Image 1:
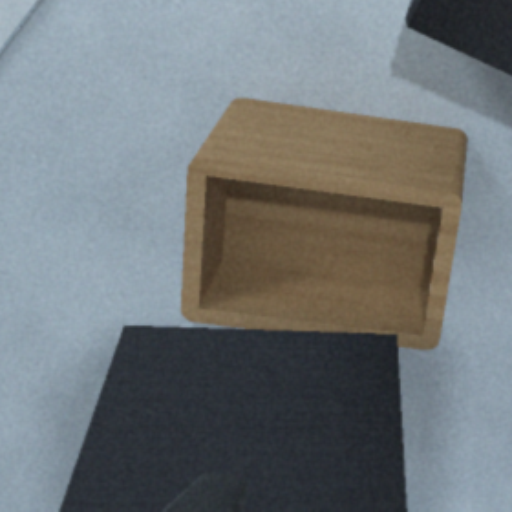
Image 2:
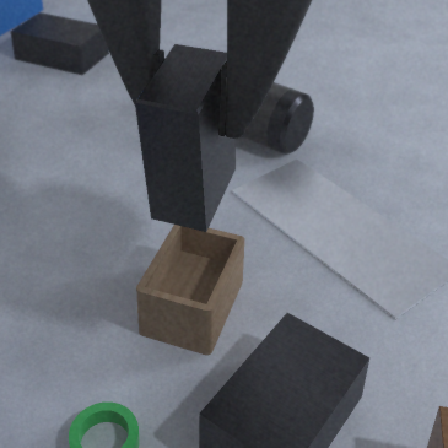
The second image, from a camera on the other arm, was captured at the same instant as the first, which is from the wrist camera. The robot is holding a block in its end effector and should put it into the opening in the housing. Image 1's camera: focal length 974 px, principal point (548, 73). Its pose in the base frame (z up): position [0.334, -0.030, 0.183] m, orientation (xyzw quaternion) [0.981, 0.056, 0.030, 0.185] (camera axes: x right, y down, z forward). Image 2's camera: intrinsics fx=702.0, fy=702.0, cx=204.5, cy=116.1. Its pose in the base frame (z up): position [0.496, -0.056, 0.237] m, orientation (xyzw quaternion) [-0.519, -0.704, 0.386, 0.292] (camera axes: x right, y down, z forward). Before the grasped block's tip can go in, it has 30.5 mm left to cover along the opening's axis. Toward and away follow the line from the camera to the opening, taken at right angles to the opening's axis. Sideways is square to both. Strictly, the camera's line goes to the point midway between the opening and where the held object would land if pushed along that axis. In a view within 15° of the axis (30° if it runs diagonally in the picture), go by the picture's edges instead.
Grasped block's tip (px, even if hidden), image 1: (259, 391)
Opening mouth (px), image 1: (318, 258)
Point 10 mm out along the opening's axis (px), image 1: (306, 296)
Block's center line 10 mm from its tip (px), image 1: (251, 451)
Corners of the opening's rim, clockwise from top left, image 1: (206, 175), (443, 207), (423, 335), (198, 308)
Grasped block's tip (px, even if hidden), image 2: (194, 194)
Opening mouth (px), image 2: (192, 262)
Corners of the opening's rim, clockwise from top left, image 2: (180, 225), (237, 239), (206, 304), (144, 286)
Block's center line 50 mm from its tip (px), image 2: (185, 78)
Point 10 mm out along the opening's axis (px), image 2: (192, 242)
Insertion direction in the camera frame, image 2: [-0.01, 0.85, 0.53]
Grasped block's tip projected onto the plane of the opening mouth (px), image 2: (194, 259)
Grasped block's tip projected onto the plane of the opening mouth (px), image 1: (307, 256)
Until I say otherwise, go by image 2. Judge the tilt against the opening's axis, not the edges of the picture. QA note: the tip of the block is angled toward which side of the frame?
Right
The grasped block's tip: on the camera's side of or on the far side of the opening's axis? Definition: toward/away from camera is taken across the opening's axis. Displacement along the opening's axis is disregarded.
Far side
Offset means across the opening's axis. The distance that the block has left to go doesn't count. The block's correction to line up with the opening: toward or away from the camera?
Toward
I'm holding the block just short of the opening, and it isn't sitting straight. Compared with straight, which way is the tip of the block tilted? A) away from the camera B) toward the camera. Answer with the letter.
A
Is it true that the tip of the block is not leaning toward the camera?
Yes
